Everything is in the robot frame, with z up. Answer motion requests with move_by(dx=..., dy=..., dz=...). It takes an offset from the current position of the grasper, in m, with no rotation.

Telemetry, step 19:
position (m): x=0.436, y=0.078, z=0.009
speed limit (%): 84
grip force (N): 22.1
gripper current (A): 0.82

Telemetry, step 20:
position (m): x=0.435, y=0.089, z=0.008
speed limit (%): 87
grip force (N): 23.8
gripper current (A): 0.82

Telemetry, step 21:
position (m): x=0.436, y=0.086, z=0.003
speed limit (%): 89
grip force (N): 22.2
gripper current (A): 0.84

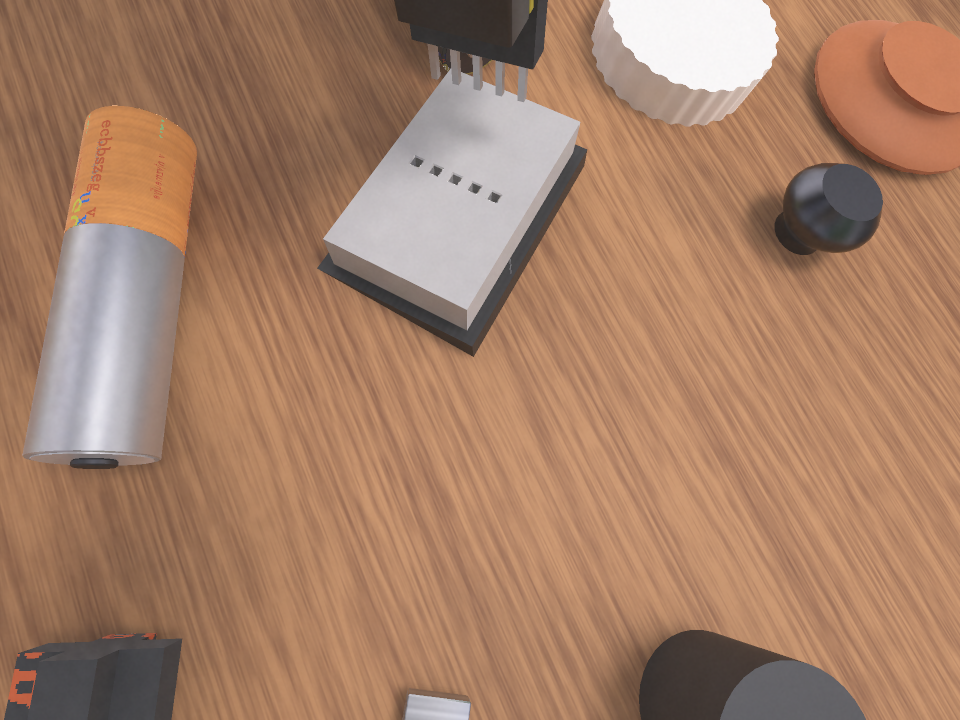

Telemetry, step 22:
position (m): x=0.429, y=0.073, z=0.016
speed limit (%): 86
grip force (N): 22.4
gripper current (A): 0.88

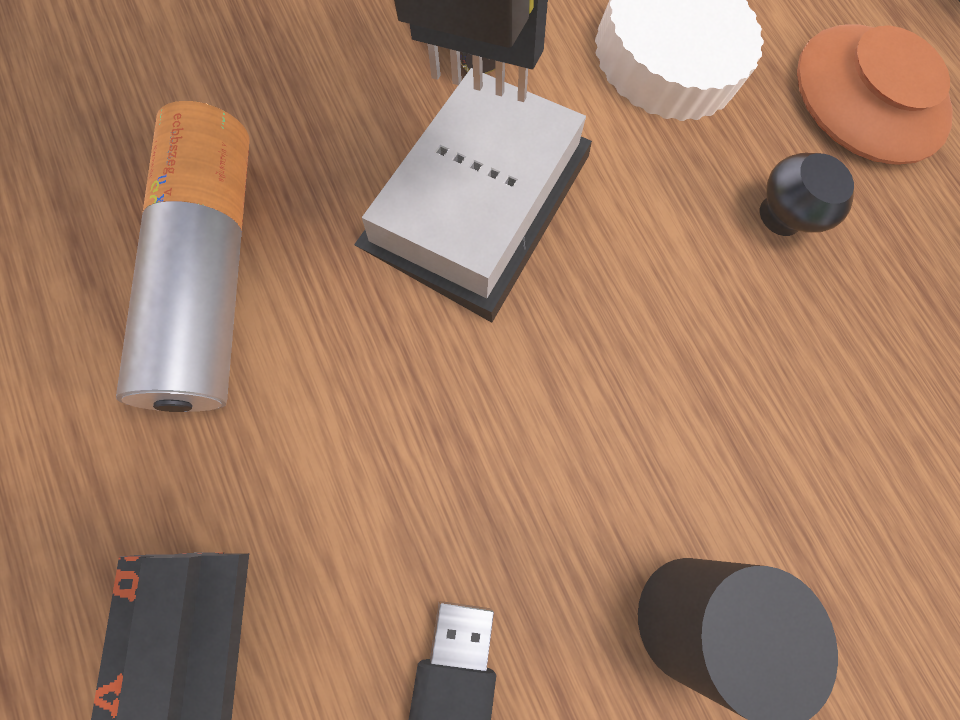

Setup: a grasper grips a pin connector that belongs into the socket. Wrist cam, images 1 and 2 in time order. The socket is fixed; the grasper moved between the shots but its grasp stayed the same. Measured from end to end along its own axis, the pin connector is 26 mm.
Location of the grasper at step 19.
x=0.436, y=0.078, z=0.009

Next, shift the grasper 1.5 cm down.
move_by(dx=0.000, dy=0.000, dz=-0.015)
